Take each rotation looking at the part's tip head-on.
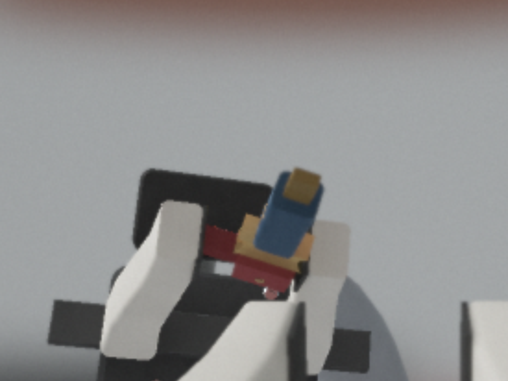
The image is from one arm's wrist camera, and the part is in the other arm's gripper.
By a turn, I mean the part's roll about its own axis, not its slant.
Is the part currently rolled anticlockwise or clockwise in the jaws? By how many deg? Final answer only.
Clockwise, 11°
